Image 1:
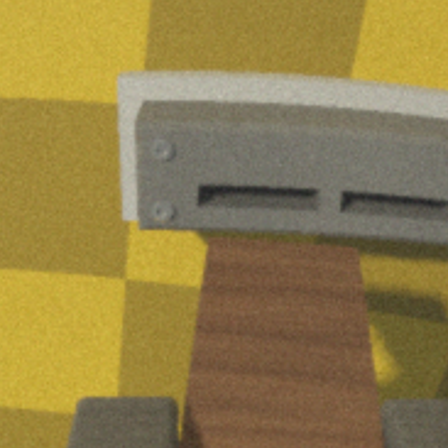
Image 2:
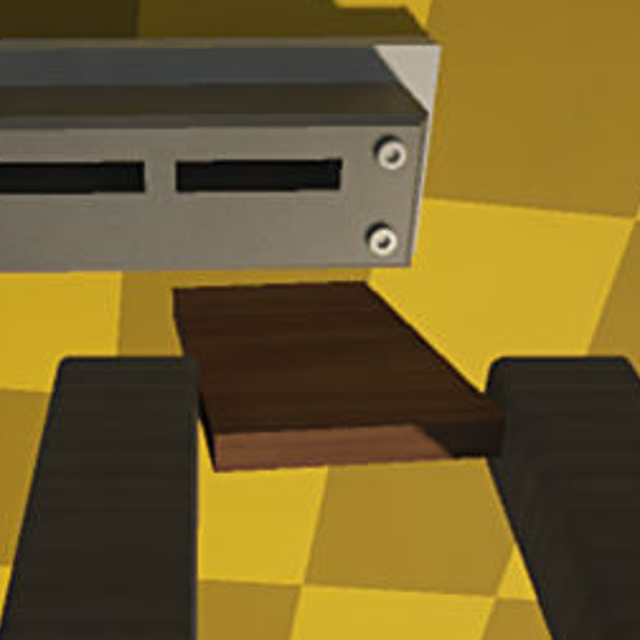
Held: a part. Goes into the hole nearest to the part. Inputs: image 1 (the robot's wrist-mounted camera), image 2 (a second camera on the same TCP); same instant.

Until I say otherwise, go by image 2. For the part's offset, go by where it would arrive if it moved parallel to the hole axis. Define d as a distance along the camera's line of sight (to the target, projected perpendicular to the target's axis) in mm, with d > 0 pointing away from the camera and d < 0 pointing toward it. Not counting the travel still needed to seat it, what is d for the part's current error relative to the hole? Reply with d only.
4
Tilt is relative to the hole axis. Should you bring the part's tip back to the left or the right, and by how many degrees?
The right, 6°
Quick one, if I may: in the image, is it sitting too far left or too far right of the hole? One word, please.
left
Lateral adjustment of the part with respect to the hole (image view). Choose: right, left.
Right
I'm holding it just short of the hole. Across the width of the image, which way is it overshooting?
To the left.
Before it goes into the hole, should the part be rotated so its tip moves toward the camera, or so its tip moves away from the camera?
It should be rotated so its tip moves toward the camera.
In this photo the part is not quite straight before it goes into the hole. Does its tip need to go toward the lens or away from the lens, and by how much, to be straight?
Toward the lens, 8°
